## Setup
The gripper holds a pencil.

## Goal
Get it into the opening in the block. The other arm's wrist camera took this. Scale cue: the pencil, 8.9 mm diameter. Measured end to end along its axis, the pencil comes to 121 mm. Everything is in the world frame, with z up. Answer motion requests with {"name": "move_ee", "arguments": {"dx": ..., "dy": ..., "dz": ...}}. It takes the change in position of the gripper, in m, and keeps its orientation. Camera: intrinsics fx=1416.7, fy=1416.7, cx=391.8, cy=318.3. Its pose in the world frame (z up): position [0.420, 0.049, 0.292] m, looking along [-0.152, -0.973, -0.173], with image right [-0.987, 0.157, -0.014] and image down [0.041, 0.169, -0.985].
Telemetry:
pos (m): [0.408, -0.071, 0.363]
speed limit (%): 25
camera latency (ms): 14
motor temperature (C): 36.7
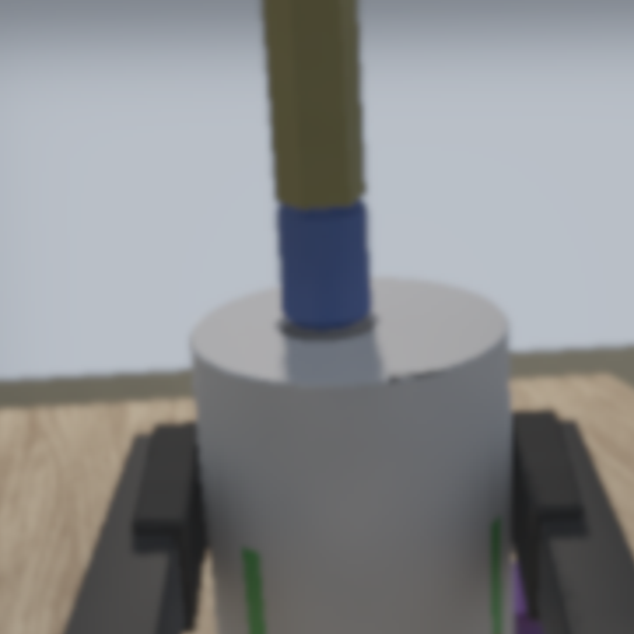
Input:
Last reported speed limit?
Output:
25%
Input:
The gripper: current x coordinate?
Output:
0.408 m
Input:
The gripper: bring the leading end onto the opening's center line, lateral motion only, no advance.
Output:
{"name": "move_ee", "arguments": {"dx": 0.000, "dy": 0.000, "dz": 0.000}}
